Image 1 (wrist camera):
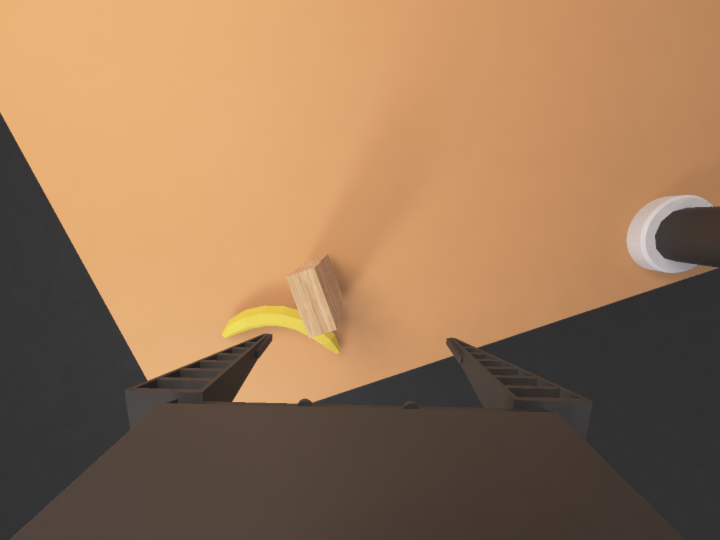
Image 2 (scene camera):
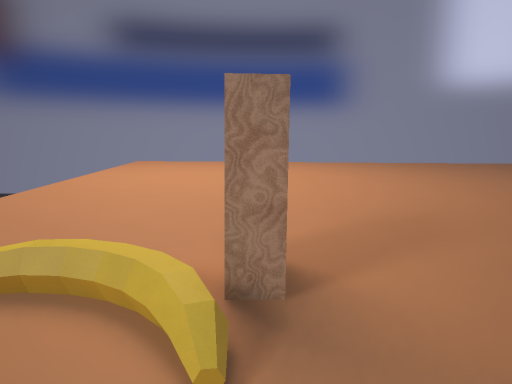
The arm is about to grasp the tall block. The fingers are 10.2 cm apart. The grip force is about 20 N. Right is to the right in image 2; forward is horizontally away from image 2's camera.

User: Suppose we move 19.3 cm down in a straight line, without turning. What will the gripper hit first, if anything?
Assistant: The tall block
